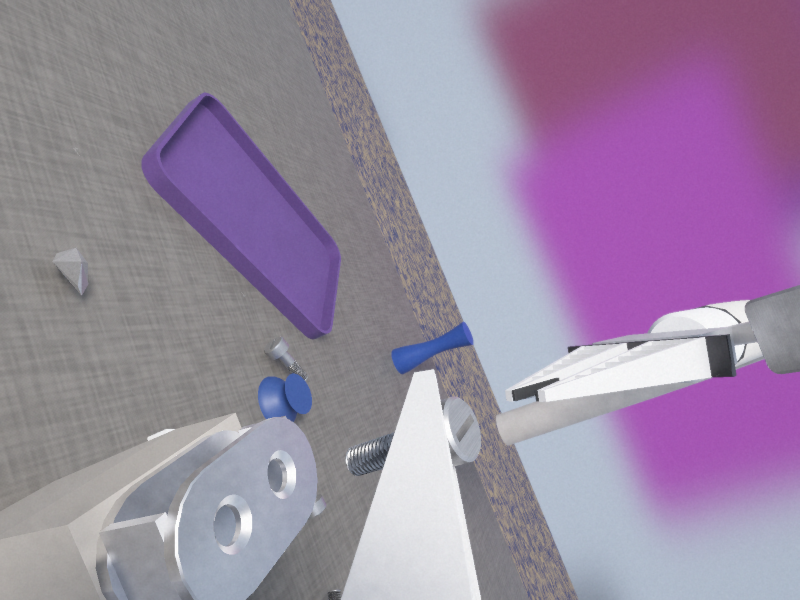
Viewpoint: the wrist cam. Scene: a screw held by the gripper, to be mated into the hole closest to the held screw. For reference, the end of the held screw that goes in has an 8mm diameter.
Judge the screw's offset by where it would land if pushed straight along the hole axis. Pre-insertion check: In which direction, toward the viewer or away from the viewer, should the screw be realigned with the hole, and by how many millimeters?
Toward the viewer, 1.4 mm
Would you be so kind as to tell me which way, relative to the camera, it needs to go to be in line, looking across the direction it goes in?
Toward the camera
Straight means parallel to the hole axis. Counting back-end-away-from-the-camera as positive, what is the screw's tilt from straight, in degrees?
-14 degrees
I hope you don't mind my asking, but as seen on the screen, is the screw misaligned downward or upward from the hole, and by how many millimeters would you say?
Downward, 0.7 mm
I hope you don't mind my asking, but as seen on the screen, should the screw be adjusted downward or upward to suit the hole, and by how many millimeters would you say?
Upward, 0.7 mm
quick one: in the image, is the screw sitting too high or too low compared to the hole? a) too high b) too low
b
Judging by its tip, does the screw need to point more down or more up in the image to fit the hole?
up
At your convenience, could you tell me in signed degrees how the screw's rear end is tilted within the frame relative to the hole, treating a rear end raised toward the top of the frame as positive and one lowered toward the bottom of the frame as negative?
+4°
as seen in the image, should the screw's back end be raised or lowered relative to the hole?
it should be lowered.
